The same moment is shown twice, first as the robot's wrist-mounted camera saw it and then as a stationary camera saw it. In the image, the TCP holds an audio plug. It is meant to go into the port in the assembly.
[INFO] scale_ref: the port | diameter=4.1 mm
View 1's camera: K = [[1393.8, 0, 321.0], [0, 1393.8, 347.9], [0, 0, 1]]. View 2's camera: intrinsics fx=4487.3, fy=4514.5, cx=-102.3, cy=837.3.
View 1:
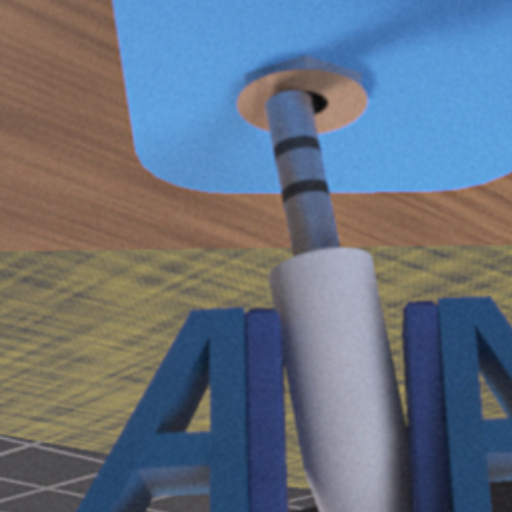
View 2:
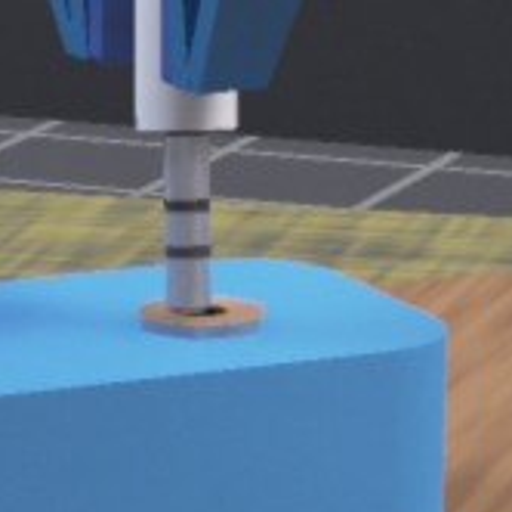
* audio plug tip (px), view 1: (286, 96)
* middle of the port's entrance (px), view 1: (302, 103)
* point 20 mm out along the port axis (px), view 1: (311, 349)
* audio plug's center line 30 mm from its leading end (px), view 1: (362, 482)
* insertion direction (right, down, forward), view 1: [-0.04, -0.94, 0.34]
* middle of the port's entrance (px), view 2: (201, 311)
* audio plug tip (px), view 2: (188, 312)
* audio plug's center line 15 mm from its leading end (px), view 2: (186, 115)
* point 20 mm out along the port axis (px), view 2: (204, 52)
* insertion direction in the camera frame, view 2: [0.01, 0.94, 0.34]
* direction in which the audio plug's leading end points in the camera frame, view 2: [0.02, 0.98, 0.19]
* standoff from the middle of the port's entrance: 0 mm
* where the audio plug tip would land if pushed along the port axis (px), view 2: (188, 316)
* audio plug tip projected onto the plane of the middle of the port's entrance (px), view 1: (286, 92)

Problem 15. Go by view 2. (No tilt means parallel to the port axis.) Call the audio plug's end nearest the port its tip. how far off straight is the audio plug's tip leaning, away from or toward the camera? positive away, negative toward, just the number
-9°

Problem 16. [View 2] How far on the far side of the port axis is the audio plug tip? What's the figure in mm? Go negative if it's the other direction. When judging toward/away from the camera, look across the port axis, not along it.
-2

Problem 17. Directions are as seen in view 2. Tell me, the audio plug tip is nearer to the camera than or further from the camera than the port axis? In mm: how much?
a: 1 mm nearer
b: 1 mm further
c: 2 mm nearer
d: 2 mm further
c

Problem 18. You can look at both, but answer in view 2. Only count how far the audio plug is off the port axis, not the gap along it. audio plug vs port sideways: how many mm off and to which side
1 mm, left

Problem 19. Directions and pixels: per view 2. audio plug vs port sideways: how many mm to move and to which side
1 mm, right

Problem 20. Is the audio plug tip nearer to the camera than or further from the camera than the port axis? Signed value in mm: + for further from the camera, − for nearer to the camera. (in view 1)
-2

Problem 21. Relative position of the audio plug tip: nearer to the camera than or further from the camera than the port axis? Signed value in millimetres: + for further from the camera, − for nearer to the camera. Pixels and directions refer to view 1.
-2
